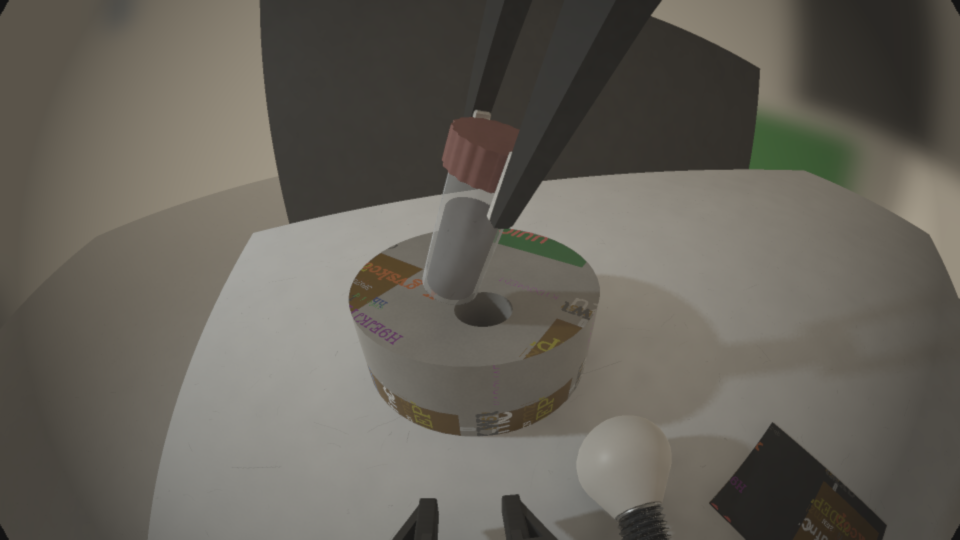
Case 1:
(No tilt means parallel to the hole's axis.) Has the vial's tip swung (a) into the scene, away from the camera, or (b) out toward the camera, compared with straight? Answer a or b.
a
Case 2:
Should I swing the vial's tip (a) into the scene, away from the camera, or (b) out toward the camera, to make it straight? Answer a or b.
b
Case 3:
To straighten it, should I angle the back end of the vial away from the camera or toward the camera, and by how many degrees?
Away from the camera, 14 degrees
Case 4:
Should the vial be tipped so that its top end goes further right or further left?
left
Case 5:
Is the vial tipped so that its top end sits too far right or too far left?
right
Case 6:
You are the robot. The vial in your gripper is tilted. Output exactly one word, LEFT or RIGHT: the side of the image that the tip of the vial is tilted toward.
LEFT
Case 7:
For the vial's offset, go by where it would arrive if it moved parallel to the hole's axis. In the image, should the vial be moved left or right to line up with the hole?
Right
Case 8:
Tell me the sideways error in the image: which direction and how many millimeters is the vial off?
Left, 11.1 mm
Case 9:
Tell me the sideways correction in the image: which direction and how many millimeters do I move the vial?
Right, 11.1 mm
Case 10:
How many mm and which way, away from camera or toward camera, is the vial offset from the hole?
1.7 mm away from the camera.
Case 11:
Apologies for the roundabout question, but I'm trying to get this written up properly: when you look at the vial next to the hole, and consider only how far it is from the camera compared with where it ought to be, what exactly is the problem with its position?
It's too far from the camera
